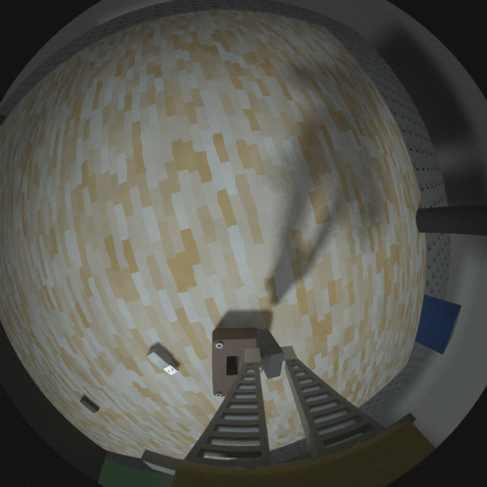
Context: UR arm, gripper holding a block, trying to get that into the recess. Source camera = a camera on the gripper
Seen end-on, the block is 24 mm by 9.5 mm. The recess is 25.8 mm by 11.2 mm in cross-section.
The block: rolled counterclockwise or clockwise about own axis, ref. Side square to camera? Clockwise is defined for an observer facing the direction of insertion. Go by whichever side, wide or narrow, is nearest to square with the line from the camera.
Clockwise
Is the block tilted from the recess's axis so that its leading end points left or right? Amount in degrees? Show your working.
Leading end at (261,340)
30 mm back along its center line: (275,365)
If it were straight, that would be at (273,365)
The difference has a component of 1.4 px right
At about 1.54 px/mm, that's 1.4 / 1.54 = 0.9 mm
Its rear end leans asin(0.9 / 30) = 2° that way, so its leading end points left
So: Left, 2 degrees
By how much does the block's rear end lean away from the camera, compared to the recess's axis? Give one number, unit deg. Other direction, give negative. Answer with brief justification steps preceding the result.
Leading end at (261,340)
30 mm back along its center line: (275,365)
If it were straight, that would be at (273,365)
The difference has a component of 1.5 px away from the camera
At about 0.98 px/mm, that's 1.5 / 0.98 = 1.5 mm
Its rear end leans asin(1.5 / 30) = 3° that way, so its leading end points toward the camera
So: 3
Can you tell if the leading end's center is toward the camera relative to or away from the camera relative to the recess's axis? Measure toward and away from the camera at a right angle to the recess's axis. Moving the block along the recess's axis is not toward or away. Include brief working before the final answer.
Leading end at (261,340), recess at (232,366)
Gap along the axis ≈ 11.4 mm
Pushed straight in, it lands at (257,333)
Its miss has a component of 24.5 px toward the camera
Scale that way ≈ 0.84 px/mm
Offset = 24.5 / 0.84 = 29.2 mm
So: Toward
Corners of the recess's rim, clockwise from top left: (226,356), (239,355), (237,374), (226,375)
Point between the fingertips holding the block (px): (268,351)
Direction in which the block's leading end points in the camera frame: [-0.22, -0.10, 0.97]
